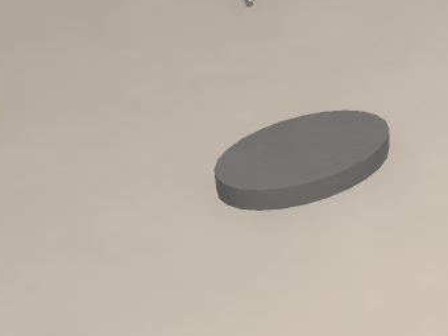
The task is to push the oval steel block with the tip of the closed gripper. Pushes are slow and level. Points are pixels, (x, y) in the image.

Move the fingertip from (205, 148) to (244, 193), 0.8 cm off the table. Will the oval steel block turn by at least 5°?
Yes.
